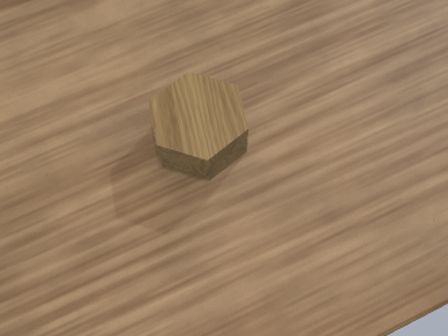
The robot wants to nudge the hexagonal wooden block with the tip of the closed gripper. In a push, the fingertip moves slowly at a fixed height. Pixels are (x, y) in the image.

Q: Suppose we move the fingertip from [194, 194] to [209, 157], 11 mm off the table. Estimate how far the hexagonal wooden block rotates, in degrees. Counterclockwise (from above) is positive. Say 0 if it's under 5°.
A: 14
